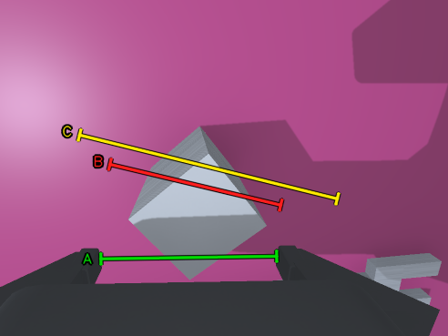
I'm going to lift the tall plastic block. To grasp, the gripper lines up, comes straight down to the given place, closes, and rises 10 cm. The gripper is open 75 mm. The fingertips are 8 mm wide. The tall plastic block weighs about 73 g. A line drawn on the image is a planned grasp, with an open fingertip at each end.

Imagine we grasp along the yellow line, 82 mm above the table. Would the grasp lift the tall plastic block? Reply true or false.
false
